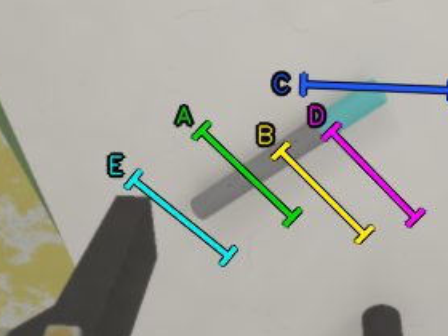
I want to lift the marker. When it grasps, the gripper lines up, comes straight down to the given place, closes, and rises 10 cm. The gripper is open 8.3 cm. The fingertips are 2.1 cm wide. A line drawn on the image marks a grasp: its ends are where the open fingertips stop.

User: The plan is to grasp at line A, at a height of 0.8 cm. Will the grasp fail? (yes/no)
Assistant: no
